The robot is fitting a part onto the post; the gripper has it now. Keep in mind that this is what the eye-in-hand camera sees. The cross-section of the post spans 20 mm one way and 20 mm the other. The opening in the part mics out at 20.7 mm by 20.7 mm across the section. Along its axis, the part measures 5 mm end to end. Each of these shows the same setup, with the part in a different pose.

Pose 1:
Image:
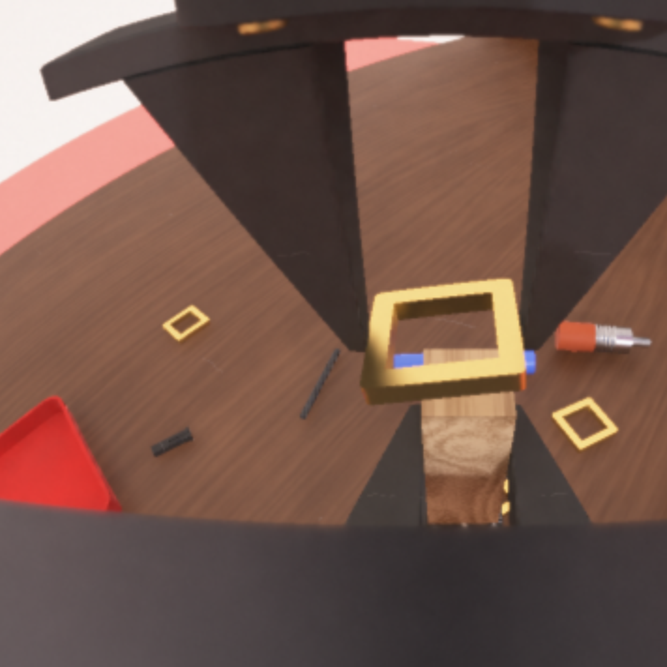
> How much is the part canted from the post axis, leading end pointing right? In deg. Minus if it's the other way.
8

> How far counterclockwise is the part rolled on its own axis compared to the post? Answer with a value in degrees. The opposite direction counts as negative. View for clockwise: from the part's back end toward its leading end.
0

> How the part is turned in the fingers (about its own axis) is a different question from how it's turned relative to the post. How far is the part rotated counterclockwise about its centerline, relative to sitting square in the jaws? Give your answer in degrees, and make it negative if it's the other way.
0
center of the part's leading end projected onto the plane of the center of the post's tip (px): (445, 392)

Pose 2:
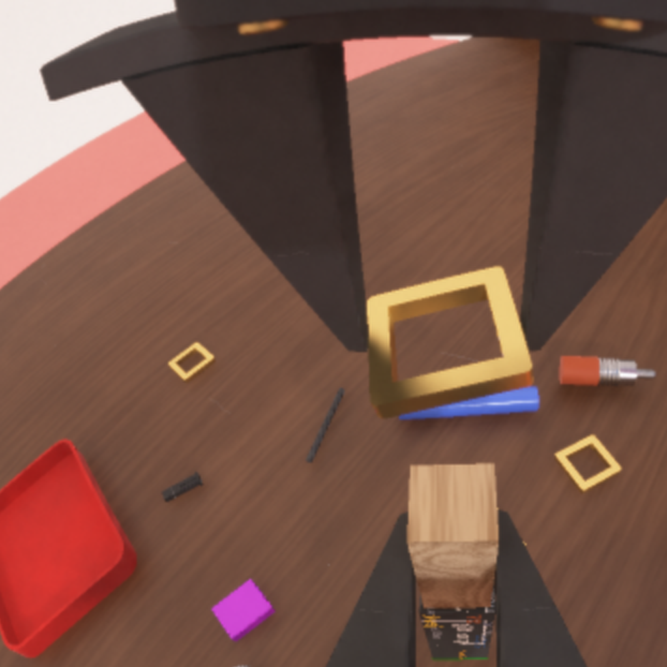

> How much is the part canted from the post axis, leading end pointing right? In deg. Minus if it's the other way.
10

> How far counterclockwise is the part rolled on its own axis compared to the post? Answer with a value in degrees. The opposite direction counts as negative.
6

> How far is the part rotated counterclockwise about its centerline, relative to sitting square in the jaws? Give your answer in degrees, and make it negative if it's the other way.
7
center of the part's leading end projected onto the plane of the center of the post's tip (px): (451, 441)

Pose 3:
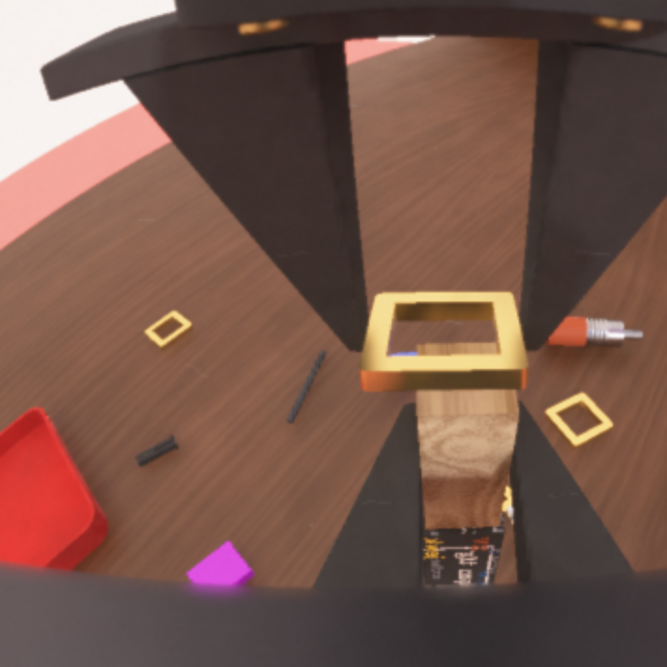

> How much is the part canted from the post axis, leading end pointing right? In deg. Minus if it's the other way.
1

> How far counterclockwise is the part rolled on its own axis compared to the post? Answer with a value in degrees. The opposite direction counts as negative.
-2

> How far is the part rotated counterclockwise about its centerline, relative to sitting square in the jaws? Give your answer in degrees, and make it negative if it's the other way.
0
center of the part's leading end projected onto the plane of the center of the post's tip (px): (444, 373)

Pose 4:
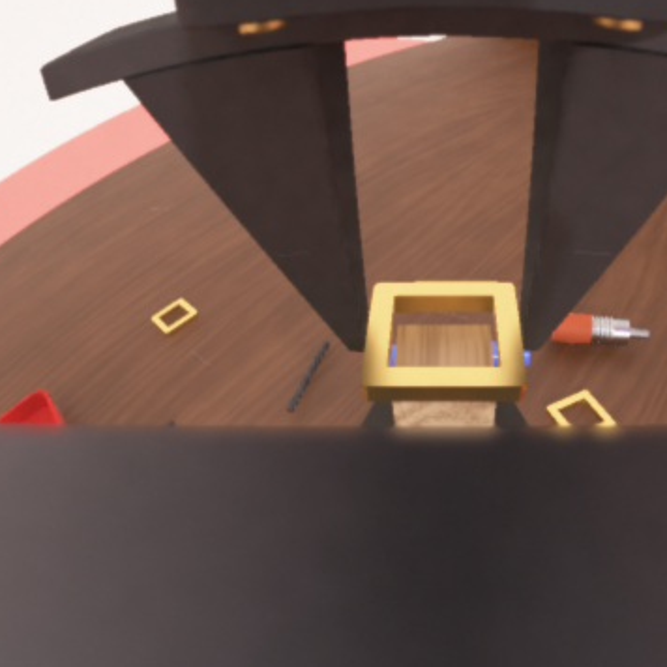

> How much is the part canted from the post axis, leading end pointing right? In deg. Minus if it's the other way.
0

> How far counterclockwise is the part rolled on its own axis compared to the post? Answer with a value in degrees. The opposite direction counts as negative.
0

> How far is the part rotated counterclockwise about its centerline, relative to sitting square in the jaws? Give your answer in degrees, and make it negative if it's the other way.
0
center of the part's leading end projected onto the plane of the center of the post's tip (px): (444, 357)

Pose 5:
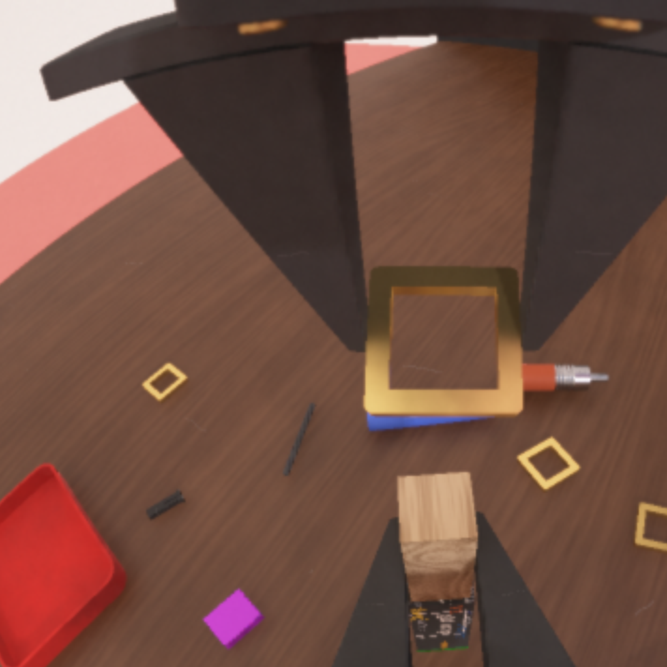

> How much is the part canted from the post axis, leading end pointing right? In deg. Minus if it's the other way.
0

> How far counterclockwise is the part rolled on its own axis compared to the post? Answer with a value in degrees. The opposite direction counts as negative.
-5

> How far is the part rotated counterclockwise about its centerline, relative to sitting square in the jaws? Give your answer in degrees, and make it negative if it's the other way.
0
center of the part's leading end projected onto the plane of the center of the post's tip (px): (444, 480)

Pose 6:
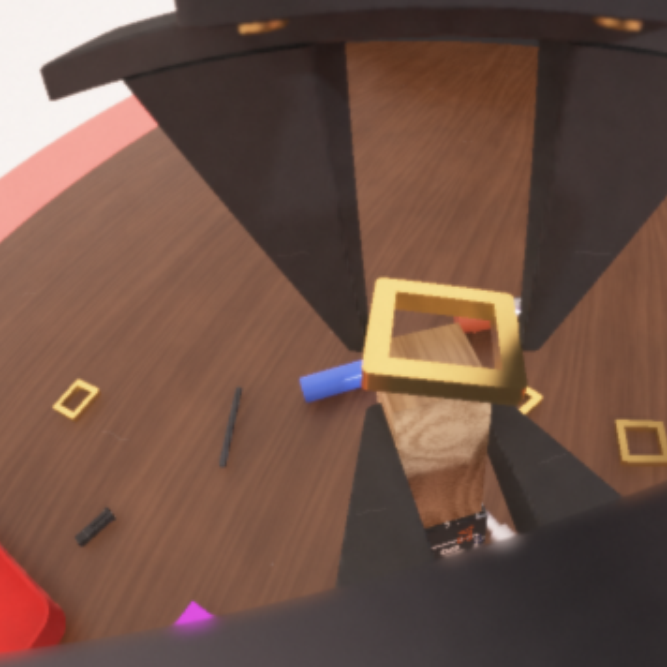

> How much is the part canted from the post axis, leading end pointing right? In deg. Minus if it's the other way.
-9

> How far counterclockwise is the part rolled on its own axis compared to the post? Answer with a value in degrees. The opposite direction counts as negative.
-18

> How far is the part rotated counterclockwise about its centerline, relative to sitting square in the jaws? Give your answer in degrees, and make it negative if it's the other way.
0
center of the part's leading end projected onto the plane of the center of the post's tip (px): (442, 359)

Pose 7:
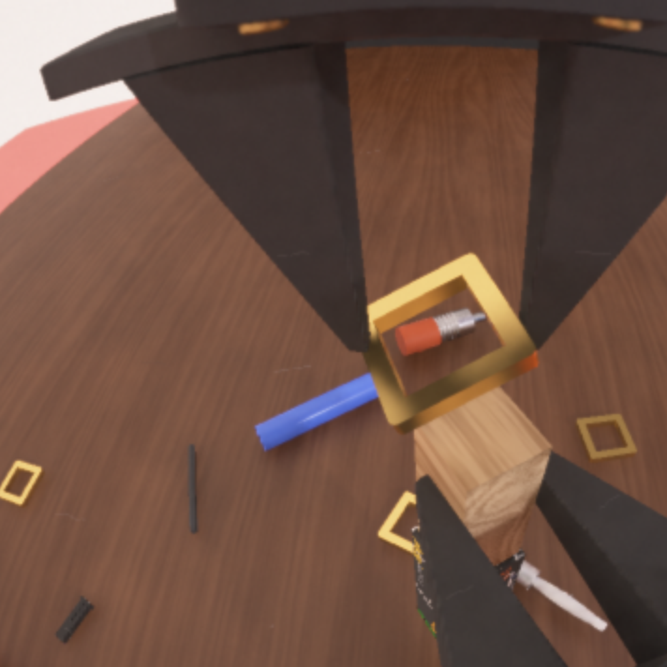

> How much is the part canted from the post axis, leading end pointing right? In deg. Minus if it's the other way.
17

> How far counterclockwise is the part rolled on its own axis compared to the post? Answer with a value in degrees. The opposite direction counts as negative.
-11

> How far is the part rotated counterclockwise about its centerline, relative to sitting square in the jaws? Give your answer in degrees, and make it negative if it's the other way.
22
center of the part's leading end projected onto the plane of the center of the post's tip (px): (441, 383)

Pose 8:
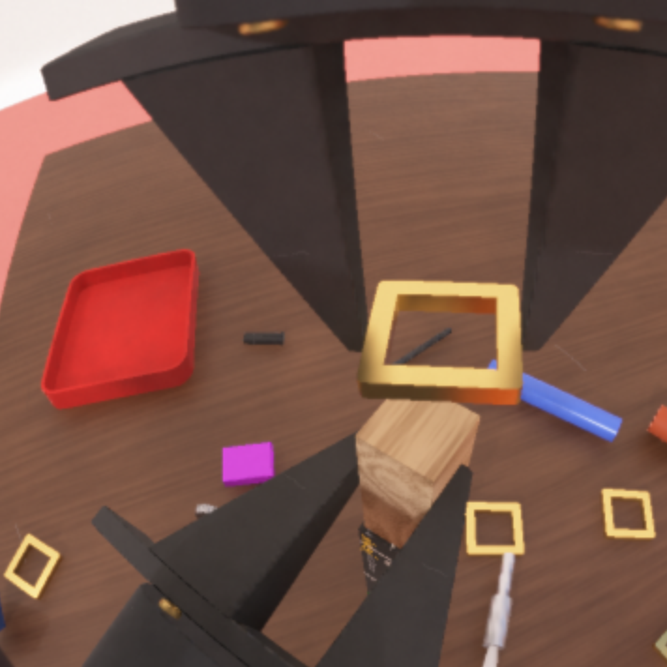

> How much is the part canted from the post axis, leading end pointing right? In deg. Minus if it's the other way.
5

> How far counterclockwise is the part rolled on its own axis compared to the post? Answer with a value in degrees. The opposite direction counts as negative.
27

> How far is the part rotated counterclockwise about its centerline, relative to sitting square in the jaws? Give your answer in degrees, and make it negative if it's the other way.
-4
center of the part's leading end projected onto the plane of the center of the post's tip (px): (436, 404)
